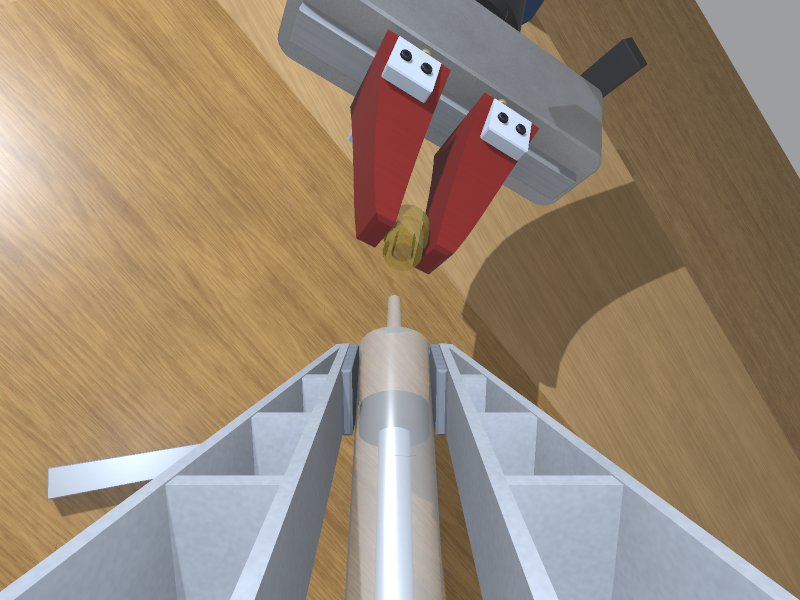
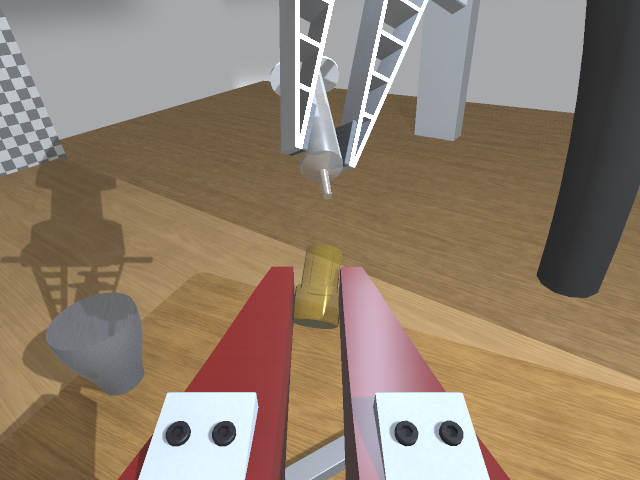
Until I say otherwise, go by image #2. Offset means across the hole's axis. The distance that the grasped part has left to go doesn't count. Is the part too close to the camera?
No.
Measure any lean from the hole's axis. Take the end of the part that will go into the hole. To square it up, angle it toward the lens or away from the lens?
Away from the lens
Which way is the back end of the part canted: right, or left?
It's canted left.
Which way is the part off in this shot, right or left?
It's off to the left.
